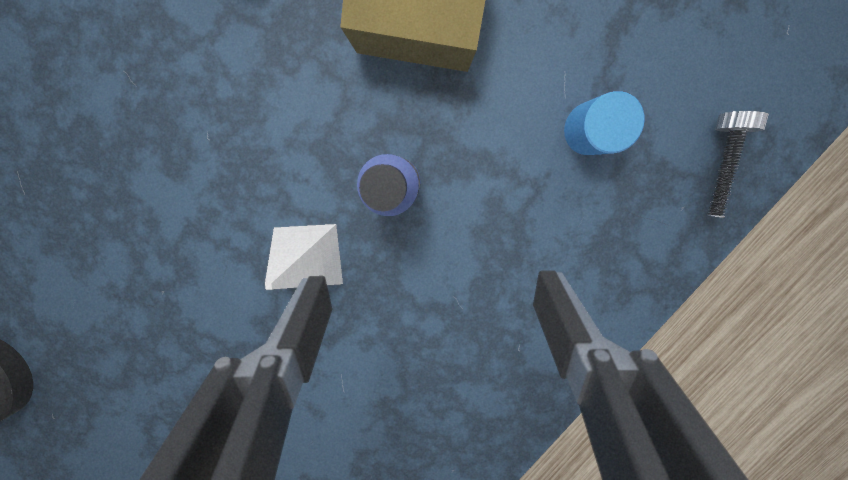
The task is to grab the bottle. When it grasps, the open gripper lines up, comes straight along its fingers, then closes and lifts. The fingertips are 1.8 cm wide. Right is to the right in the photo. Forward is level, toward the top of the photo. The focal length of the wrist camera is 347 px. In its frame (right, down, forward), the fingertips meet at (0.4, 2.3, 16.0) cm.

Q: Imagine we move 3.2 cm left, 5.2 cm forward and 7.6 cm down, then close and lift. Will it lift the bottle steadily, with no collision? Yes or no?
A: Yes

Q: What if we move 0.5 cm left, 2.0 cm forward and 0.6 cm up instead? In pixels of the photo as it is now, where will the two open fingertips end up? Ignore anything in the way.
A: (311, 254) and (531, 249)

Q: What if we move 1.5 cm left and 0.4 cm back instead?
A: (297, 300) and (502, 295)

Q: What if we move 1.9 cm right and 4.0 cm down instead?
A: (380, 268) and (546, 264)

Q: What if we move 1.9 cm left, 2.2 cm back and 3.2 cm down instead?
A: (313, 309) and (481, 305)

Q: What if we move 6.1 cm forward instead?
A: (321, 157) and (545, 150)

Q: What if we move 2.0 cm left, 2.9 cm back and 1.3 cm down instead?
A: (301, 336) and (485, 333)

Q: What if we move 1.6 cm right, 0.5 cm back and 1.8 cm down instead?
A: (370, 290) and (556, 286)
